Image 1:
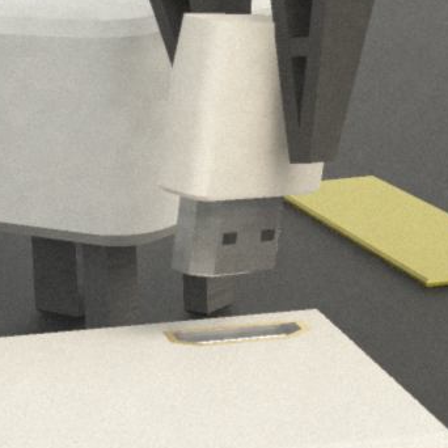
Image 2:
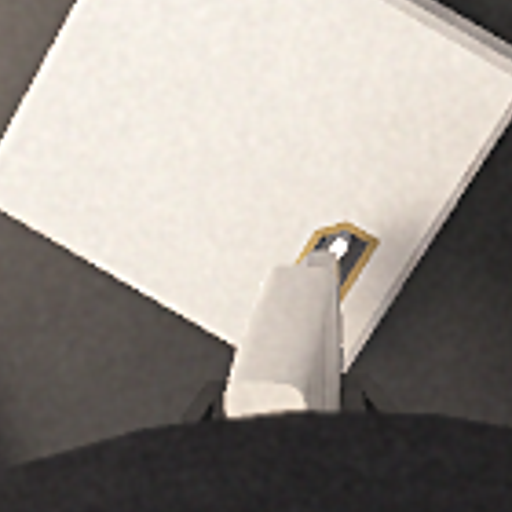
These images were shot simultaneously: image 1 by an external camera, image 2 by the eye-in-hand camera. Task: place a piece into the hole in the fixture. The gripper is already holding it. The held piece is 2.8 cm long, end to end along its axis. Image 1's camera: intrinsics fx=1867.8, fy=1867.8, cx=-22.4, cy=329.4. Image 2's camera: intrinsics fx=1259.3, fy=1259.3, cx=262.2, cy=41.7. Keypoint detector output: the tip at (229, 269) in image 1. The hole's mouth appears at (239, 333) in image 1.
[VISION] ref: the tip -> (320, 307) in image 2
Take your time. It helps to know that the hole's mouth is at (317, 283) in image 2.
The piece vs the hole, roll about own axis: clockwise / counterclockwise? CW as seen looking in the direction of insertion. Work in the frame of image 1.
counterclockwise
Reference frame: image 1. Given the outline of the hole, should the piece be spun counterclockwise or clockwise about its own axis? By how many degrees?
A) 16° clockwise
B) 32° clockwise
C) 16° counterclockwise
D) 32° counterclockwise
B
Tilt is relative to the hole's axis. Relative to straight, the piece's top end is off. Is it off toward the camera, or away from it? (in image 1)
away
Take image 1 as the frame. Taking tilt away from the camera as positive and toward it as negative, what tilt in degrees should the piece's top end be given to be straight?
-2°
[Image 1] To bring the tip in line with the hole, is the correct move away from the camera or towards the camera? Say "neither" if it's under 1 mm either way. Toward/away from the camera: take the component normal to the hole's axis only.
neither
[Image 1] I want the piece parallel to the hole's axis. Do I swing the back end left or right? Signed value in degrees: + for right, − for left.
-9
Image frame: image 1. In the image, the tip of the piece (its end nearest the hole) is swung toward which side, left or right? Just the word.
left
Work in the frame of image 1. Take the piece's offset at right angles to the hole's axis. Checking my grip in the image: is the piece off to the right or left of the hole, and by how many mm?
Left, 1 mm
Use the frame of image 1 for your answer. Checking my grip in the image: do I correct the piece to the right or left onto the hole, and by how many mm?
Right, 1 mm
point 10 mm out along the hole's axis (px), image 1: (236, 248)
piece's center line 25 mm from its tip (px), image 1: (259, 47)
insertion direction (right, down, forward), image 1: [0.06, 0.96, 0.28]
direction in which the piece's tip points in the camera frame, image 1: [-0.09, 0.96, 0.26]
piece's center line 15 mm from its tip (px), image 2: (296, 390)
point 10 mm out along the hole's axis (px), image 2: (310, 321)
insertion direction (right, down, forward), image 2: [0.11, -0.20, 0.97]
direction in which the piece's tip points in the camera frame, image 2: [0.19, -0.33, 0.92]
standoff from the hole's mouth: 8 mm
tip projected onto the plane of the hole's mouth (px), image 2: (324, 280)
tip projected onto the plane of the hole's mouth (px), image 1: (230, 333)
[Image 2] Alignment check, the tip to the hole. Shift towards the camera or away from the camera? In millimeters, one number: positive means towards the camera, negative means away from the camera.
-1
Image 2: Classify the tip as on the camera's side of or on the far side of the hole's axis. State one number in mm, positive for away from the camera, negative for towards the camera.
-1
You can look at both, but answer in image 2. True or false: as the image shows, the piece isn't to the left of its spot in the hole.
True
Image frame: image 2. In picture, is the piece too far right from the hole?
Yes
